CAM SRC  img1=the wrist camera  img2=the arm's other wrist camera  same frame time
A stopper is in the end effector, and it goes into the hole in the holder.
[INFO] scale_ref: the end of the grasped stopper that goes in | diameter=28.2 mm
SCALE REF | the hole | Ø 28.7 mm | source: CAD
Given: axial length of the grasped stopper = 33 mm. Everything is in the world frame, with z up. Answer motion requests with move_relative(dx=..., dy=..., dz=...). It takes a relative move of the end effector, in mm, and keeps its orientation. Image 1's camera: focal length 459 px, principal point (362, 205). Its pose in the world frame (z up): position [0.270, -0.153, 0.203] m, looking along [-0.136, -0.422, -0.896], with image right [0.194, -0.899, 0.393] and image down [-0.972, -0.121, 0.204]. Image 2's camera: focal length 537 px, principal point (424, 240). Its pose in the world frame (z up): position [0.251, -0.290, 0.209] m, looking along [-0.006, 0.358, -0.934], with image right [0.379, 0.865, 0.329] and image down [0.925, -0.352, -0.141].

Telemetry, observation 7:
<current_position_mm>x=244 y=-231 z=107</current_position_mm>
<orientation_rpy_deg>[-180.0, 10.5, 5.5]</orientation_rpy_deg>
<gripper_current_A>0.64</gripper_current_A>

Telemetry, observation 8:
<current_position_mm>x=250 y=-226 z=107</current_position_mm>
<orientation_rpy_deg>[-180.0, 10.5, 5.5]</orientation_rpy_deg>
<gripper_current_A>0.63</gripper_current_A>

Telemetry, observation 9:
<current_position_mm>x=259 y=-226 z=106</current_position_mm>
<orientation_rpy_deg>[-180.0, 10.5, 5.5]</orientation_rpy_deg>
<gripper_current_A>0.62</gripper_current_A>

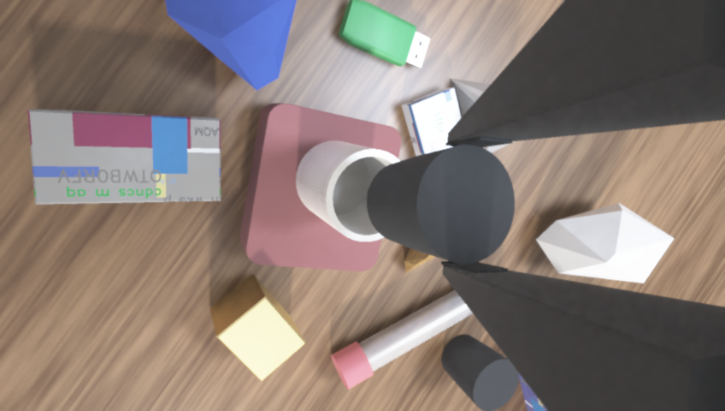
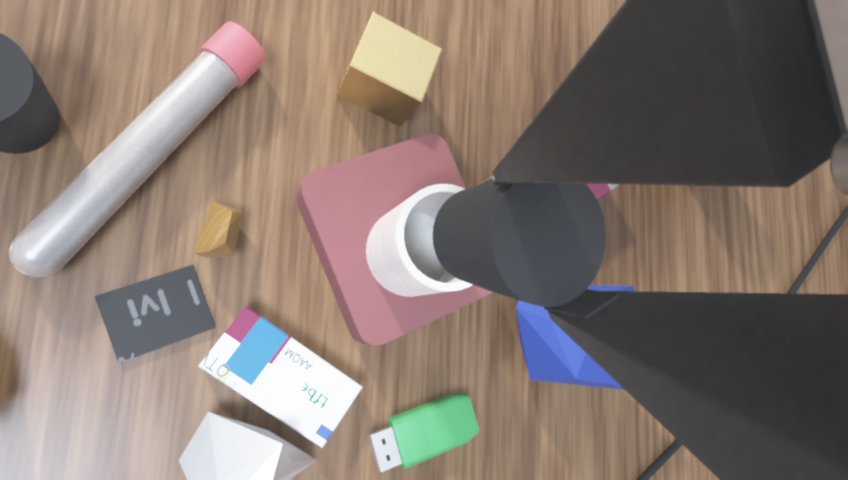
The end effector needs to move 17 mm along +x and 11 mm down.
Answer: move_relative(dx=17, dy=0, dz=-11)
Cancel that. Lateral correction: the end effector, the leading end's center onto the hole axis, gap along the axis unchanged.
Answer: move_relative(dx=-2, dy=2, dz=0)
